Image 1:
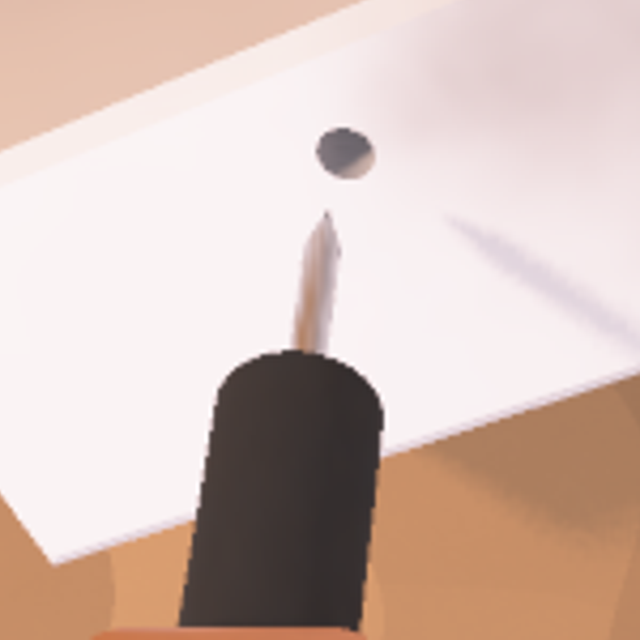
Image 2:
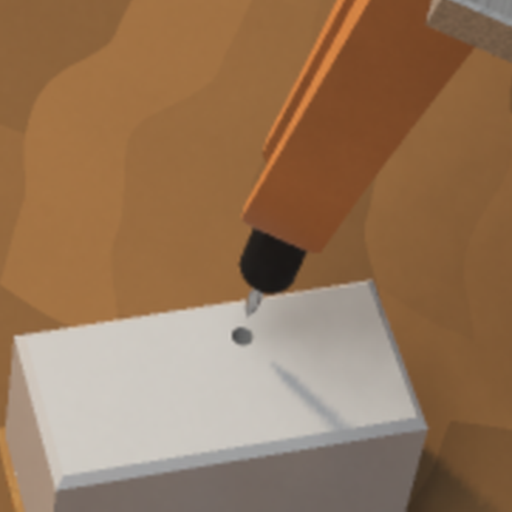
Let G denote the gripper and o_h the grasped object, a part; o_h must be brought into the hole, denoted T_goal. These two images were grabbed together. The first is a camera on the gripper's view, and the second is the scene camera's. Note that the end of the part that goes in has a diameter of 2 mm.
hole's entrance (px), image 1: (345, 154)
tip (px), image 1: (327, 212)
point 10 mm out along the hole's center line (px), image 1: (306, 256)
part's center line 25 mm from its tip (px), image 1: (280, 552)
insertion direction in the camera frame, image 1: [0.22, -0.66, 0.72]
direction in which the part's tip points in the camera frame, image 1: [0.10, -0.74, 0.66]
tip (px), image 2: (247, 316)
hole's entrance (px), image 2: (242, 336)
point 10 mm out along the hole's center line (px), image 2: (249, 297)
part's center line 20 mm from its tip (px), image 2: (274, 253)
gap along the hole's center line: 6 mm
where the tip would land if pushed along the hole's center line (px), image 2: (243, 337)
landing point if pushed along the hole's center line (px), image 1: (349, 156)
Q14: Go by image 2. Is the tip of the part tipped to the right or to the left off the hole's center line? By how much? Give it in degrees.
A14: left, 6.3°
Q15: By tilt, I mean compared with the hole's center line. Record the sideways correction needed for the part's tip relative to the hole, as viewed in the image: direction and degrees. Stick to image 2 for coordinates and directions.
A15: Right, 6.3°
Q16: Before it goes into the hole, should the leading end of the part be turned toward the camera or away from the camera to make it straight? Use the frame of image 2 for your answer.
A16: toward
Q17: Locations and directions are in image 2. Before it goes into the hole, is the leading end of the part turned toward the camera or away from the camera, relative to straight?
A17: away
